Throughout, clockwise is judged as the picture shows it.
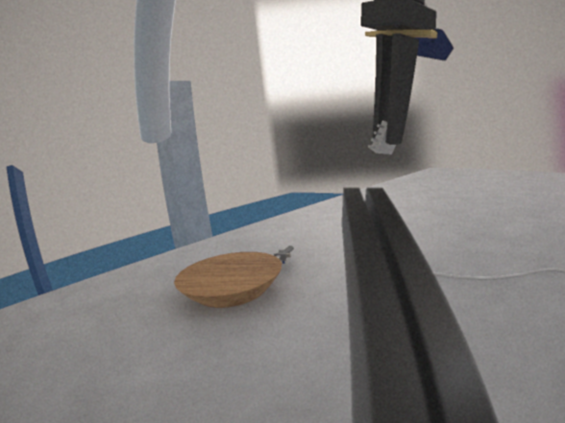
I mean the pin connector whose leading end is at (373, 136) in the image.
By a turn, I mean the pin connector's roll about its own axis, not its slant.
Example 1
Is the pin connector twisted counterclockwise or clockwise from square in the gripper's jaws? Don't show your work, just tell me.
Clockwise

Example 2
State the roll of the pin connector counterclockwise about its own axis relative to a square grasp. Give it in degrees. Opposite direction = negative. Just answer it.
-13
